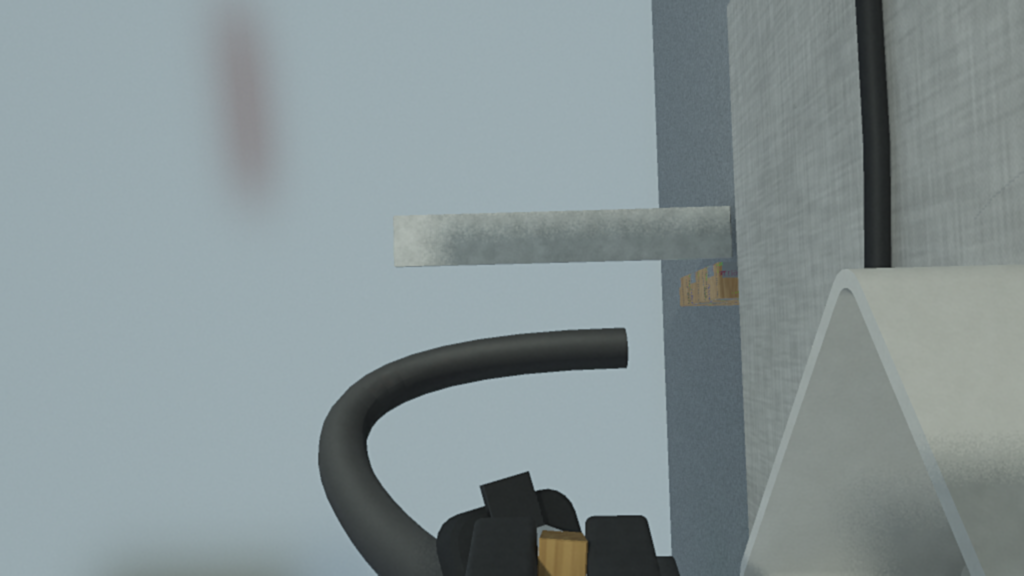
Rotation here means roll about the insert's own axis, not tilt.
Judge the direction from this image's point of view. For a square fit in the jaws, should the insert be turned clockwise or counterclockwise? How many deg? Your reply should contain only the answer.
Counterclockwise, 5°
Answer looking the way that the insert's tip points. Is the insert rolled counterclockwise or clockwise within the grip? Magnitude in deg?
Clockwise, 5°
